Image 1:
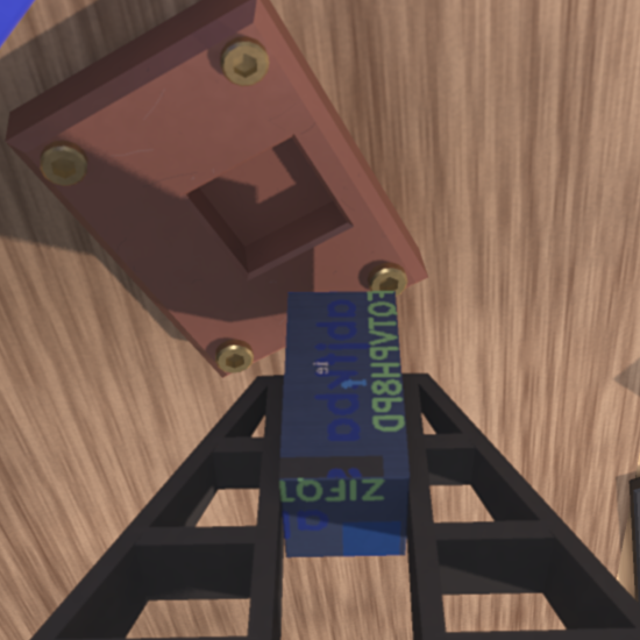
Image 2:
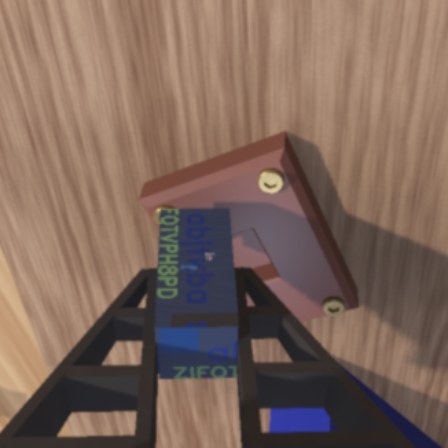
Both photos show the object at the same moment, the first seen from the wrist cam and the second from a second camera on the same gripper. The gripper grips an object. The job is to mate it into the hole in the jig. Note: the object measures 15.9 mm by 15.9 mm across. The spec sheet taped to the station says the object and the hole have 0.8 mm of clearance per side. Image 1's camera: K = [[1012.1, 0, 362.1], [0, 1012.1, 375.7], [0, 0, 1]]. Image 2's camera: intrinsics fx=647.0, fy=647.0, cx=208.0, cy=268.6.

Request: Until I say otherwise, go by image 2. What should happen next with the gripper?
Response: Tilt the object's back end 8 degrees left, pivoting on its leading end. Roll it 27 degrees counterclockwise, as seen from its back end. Move the object 11.1 mm right and 15.6 mm to the far side. Then slide it straight in.
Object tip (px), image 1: (342, 331)
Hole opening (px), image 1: (269, 211)
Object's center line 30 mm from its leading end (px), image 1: (344, 480)
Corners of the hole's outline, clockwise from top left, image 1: (185, 196), (292, 139), (348, 225), (248, 276)
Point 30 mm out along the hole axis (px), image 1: (293, 350)
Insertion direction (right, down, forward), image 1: [-0.16, -0.70, 0.70]
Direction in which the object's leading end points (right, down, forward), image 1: [-0.02, -0.69, 0.73]
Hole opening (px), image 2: (235, 264)
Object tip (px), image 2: (195, 234)
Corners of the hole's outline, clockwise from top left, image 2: (191, 249), (252, 230), (278, 278), (220, 295)
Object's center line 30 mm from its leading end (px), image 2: (196, 329)
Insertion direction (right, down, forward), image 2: [0.12, -0.66, 0.74]
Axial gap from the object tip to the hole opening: 9.4 mm
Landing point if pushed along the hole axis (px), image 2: (200, 210)
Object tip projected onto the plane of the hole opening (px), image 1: (333, 292)
